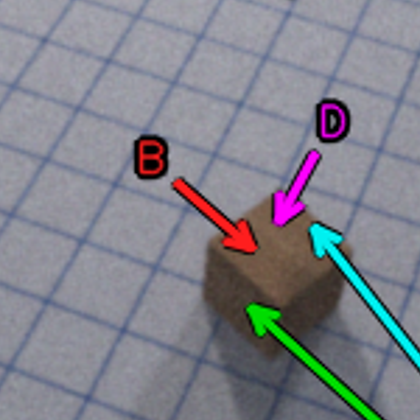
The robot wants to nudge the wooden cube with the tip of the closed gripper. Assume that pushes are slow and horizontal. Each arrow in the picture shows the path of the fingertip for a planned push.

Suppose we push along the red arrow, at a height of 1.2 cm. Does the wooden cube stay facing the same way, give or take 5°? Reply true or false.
true
